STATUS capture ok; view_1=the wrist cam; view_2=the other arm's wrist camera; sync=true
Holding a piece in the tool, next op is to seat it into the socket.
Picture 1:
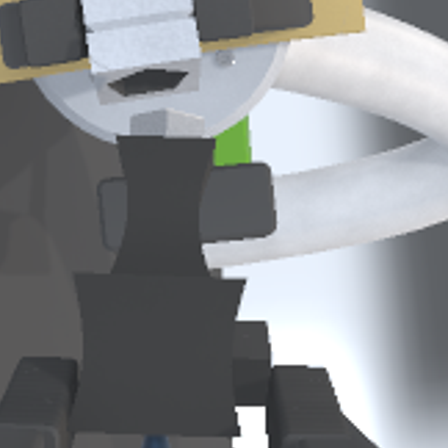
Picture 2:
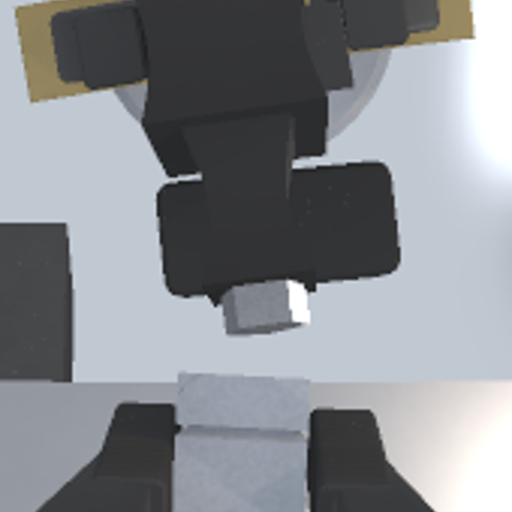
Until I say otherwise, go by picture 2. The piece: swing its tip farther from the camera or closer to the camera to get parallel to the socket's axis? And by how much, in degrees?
farther, 2.6 deg

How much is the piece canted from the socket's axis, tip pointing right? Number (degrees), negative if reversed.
10.8

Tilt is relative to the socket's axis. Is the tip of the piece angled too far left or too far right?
Too far right

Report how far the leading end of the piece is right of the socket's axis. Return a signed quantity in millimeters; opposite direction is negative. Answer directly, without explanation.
2.2

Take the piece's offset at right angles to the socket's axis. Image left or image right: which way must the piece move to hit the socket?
Image left
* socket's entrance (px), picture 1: (148, 82)
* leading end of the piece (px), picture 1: (167, 119)
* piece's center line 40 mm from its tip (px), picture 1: (157, 379)
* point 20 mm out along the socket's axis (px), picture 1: (167, 205)
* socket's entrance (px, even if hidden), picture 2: (248, 378)
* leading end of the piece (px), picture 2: (267, 328)
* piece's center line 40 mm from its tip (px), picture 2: (228, 50)
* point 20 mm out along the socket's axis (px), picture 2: (256, 229)
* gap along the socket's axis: 6.8 mm
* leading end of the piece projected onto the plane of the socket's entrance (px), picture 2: (264, 379)
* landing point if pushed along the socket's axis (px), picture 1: (161, 78)
